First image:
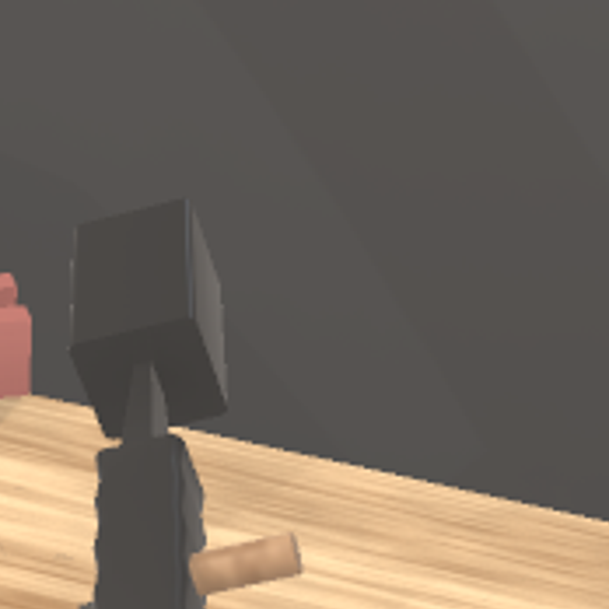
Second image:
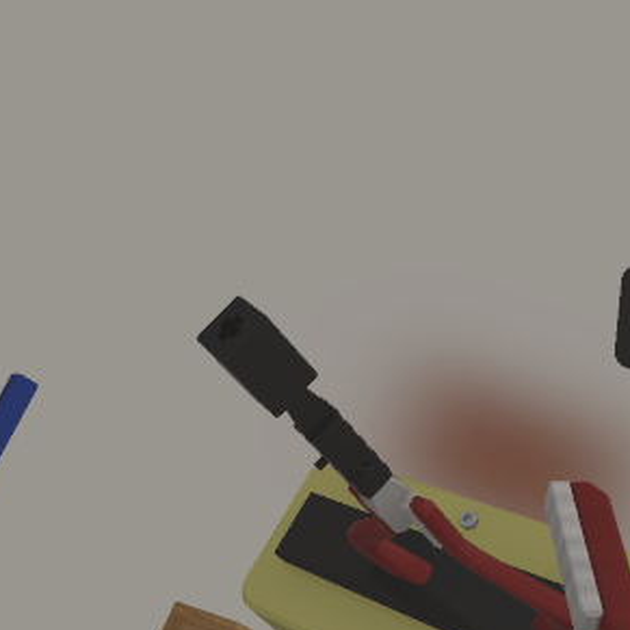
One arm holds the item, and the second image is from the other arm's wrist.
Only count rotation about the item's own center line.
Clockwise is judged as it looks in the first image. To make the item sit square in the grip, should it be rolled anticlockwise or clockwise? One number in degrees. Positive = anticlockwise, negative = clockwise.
-17
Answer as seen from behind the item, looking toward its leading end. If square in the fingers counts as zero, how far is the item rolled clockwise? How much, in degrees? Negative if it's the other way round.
-17
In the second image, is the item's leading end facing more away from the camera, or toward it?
Toward
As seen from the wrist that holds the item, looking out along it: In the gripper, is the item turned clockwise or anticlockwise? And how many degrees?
Anticlockwise, 17 degrees
